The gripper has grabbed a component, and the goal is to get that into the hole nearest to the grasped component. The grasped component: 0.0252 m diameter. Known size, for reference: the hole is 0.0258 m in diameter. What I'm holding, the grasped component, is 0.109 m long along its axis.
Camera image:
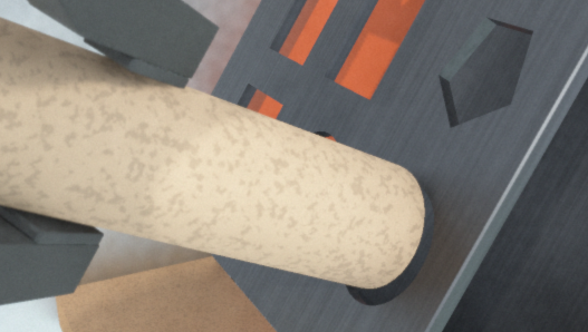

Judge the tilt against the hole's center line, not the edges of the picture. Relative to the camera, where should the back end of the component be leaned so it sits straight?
Away from the camera

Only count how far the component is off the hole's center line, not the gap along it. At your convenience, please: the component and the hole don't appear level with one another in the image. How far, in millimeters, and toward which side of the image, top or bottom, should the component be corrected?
Toward the bottom, 2.3 mm

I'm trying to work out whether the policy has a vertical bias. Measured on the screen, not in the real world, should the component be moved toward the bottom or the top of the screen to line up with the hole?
Bottom

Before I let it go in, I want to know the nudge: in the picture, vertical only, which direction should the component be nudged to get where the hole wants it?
Down

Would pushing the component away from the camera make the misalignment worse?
Yes

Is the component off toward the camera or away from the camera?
away from the camera

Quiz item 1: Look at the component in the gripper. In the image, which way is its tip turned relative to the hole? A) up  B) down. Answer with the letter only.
A
